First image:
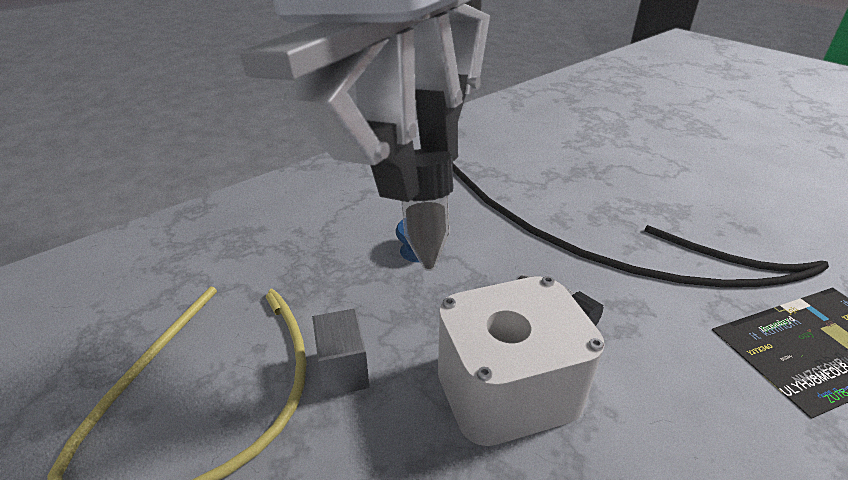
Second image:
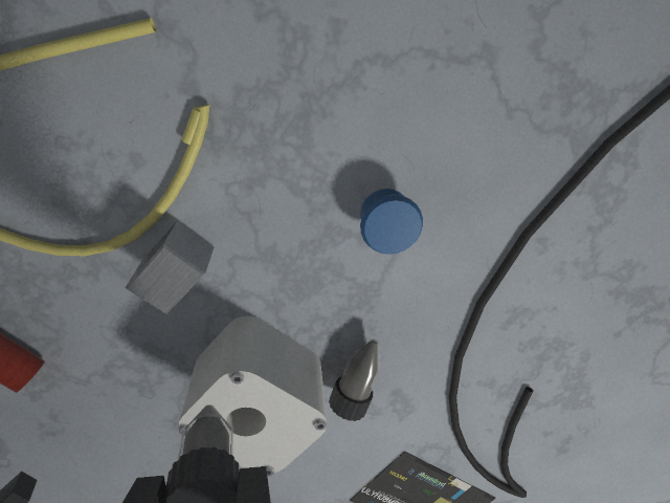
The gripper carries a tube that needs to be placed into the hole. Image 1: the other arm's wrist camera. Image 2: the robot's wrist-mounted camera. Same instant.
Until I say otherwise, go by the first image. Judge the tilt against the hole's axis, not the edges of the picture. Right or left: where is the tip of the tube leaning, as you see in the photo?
right
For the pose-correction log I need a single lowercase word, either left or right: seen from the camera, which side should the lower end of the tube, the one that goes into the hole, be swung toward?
left
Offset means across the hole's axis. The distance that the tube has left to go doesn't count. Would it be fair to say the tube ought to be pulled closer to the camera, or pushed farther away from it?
pulled
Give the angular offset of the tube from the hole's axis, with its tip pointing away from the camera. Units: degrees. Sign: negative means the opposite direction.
-10
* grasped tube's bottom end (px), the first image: (429, 268)
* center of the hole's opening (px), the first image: (508, 326)
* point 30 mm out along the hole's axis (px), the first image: (517, 268)
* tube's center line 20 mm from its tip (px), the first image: (426, 220)
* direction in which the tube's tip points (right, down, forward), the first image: [0.06, 0.90, 0.44]
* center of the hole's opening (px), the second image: (246, 422)
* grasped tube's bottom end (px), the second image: (209, 409)
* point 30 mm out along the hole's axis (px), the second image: (239, 483)
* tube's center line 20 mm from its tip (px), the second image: (206, 448)
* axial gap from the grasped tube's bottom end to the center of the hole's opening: 22.6 mm
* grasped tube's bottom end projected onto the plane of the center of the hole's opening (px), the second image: (217, 367)
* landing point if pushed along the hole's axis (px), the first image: (428, 310)
